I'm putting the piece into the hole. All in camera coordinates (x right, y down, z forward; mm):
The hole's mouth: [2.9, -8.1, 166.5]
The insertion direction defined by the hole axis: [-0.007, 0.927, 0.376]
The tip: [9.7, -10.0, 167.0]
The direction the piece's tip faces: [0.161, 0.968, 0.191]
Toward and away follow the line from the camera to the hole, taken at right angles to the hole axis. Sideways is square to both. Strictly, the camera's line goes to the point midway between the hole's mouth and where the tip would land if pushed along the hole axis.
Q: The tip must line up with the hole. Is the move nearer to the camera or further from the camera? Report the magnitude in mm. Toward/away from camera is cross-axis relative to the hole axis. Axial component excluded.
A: 1.5 mm nearer
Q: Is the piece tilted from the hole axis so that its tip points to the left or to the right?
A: Right
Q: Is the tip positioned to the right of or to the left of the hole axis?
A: Right
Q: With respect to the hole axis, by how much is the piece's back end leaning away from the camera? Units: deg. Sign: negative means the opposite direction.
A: +11
